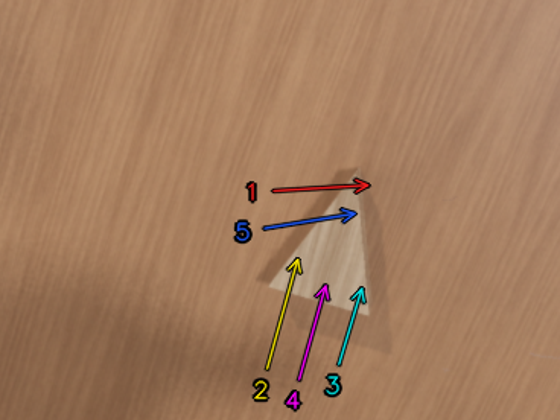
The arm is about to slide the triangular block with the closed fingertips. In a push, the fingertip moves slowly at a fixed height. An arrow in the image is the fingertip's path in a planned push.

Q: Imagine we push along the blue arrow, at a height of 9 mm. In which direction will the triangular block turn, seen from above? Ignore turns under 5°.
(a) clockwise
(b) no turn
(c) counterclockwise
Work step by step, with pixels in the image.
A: The push goes from [264, 228] to [354, 213].
In the image, it goes mostly right.
The center of mass is at [333, 254].
The push's line passes above the center of mass.
Pushing right, above the center of mass, turns it clockwise.
Answer: a
